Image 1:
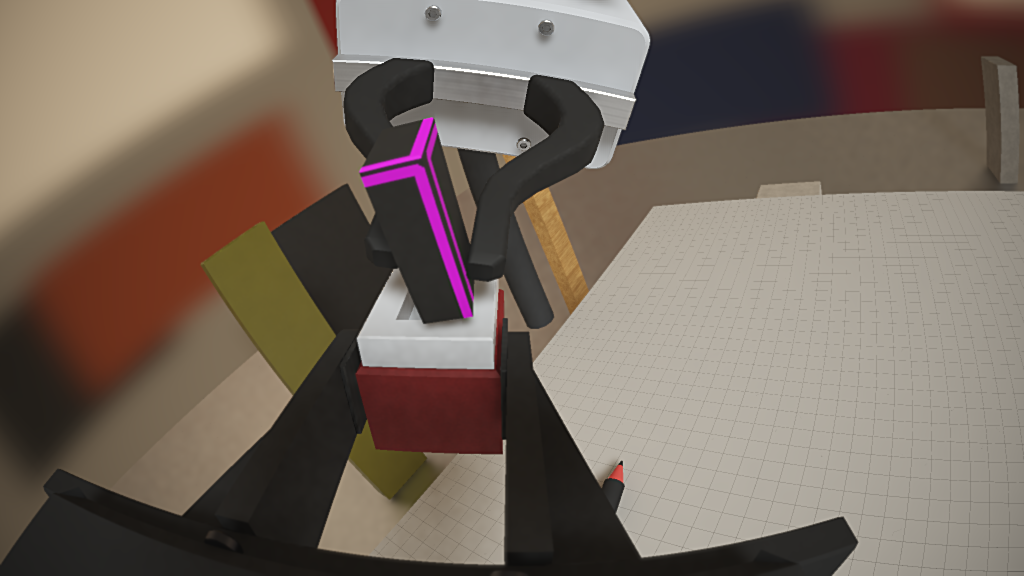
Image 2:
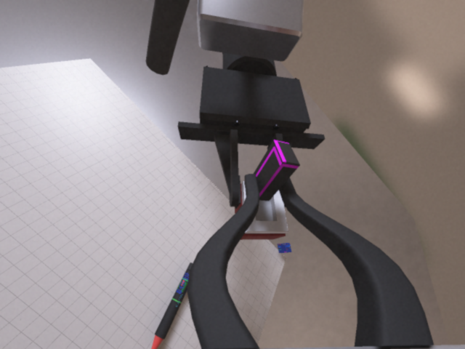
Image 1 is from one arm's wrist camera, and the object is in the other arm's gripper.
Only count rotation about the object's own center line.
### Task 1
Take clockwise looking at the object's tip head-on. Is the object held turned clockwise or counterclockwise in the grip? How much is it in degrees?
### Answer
clockwise, 5°
